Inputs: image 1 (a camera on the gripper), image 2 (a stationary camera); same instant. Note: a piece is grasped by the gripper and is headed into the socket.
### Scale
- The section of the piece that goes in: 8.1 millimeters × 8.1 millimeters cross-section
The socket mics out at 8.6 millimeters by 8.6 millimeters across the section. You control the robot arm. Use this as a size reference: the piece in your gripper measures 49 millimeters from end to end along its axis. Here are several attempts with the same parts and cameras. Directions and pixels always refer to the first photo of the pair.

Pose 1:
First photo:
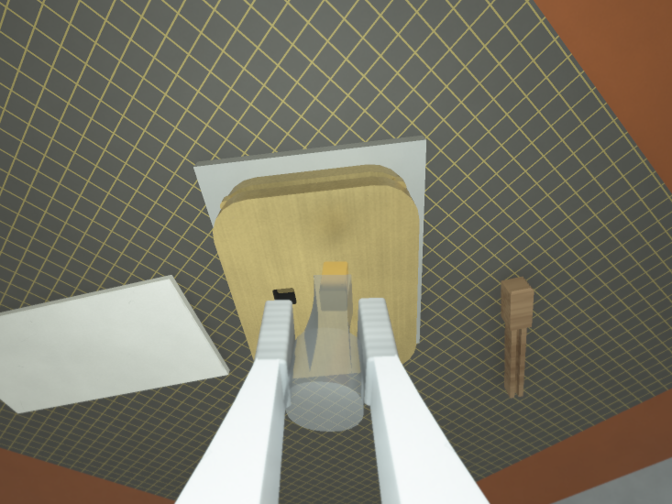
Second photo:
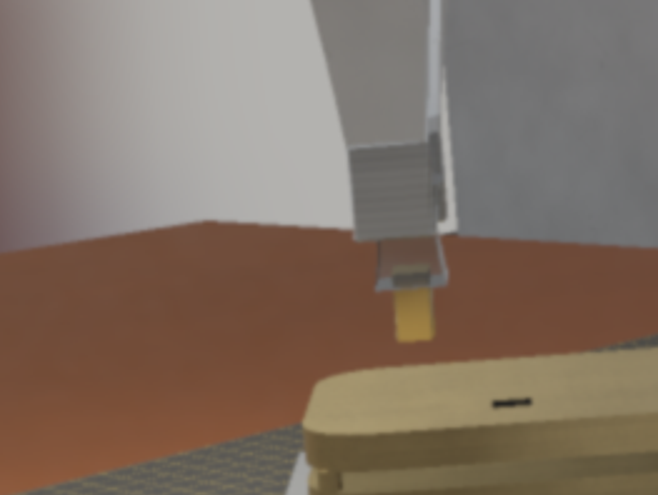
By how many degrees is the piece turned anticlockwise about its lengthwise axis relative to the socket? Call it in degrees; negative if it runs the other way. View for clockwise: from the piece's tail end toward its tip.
-2

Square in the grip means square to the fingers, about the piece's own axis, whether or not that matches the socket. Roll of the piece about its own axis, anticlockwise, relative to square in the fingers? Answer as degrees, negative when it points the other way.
3

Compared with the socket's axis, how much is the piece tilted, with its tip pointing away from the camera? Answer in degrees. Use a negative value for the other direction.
-1
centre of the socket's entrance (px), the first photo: [284, 297]

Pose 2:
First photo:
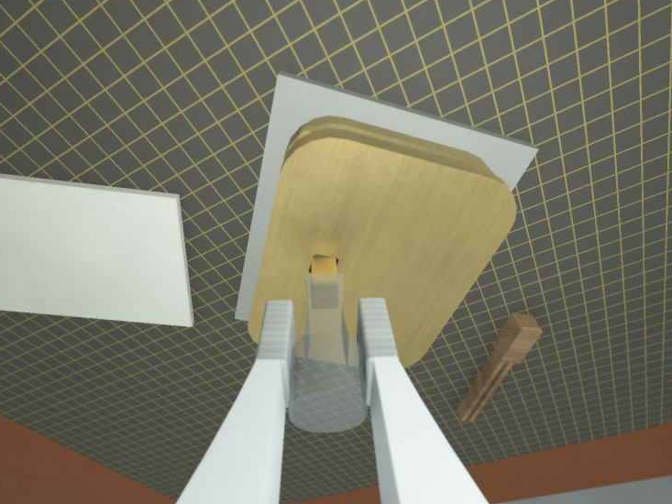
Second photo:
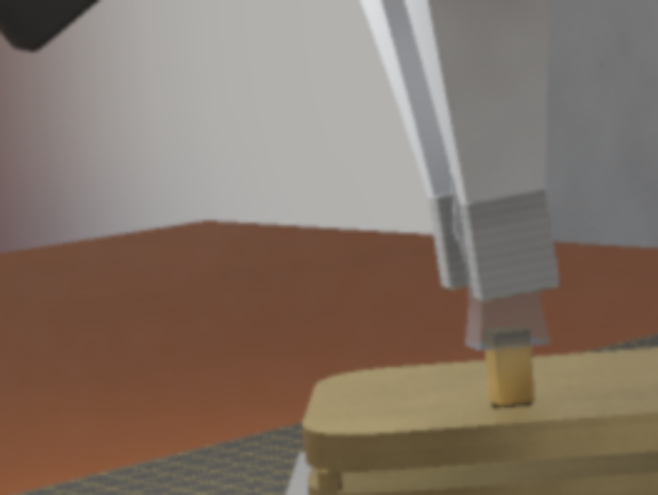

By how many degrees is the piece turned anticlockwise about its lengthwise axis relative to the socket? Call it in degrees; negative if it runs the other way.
16

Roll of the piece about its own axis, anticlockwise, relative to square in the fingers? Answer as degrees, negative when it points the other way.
0

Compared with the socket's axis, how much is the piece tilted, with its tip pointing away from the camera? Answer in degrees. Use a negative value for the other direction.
-1
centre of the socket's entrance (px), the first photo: [323, 265]

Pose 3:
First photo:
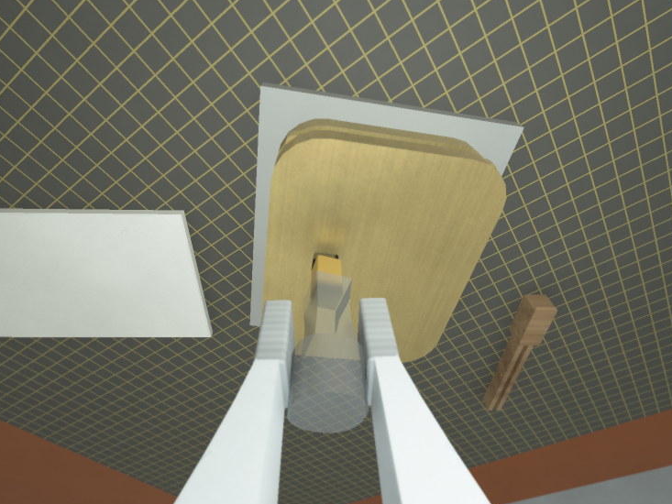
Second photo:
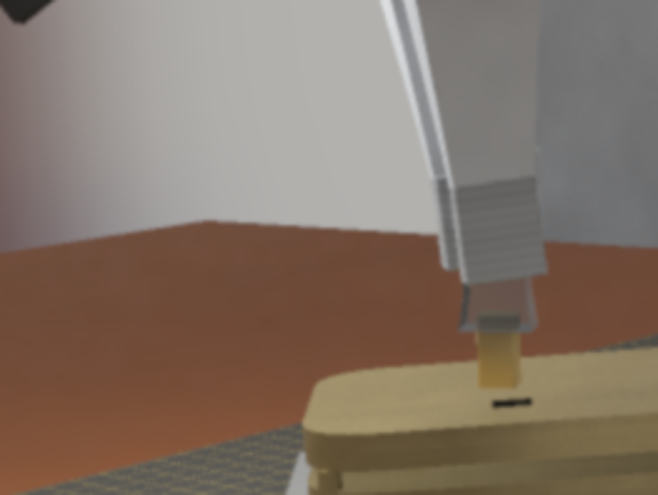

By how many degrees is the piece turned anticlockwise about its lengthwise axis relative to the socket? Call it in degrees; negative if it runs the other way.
-9

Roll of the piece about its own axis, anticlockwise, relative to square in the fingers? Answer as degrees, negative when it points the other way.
-19

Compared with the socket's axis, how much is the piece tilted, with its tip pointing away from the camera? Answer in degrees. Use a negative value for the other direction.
-3
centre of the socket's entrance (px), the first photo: [324, 263]
